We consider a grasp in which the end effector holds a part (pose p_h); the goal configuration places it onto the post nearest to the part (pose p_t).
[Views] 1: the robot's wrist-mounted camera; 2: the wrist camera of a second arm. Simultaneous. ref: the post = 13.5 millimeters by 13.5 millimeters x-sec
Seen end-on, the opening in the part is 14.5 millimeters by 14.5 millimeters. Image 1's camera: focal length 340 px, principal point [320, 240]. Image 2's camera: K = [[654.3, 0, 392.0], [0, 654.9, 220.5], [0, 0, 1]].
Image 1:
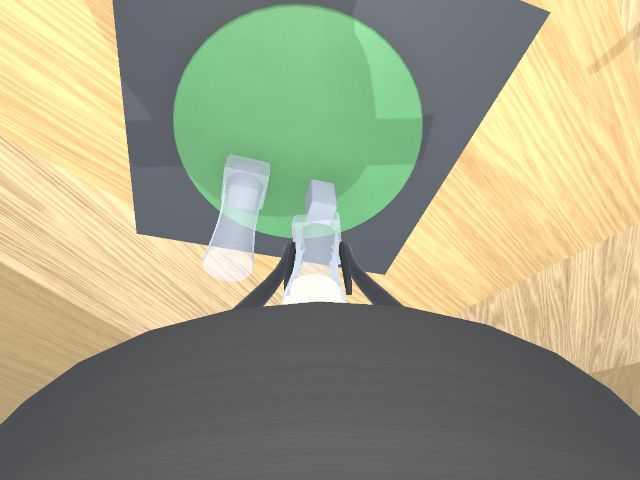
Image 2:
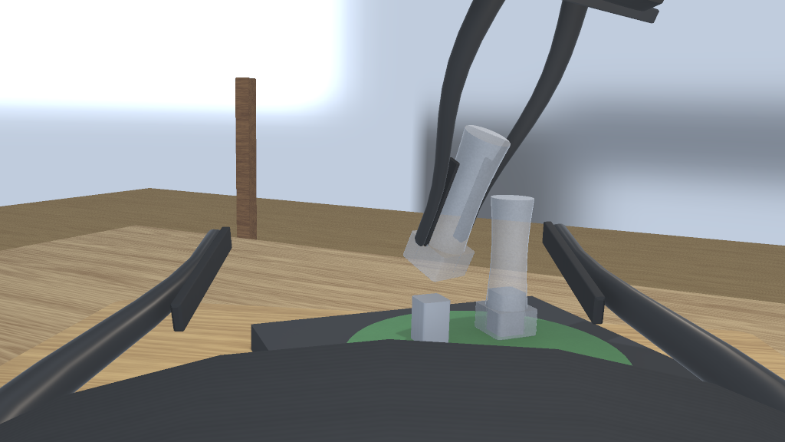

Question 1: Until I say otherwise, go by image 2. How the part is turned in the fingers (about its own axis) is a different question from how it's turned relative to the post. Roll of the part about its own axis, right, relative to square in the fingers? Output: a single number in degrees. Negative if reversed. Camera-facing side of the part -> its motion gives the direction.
+4
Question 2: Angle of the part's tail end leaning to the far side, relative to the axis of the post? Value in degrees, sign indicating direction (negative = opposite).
-15
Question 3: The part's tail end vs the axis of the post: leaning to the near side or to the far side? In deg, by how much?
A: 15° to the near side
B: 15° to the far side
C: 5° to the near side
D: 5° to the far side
A
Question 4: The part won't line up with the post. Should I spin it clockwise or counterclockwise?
Spin it 21° clockwise.
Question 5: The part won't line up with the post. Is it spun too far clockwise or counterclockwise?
It's spun 21° too far counterclockwise.
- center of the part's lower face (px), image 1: [318, 234]
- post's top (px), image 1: [321, 213]
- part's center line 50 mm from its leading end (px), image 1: [315, 281]
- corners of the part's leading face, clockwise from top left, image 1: [293, 215], [338, 211], [341, 253], [298, 256]
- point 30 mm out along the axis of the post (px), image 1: [324, 255]
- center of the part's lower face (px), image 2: [433, 265]
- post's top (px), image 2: [431, 298]
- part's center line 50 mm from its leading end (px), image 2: [474, 167]
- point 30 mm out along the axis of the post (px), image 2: [433, 232]
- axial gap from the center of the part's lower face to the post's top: 14.6 mm
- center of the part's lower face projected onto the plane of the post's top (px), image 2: [432, 296]
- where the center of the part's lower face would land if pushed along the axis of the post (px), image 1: [317, 215]
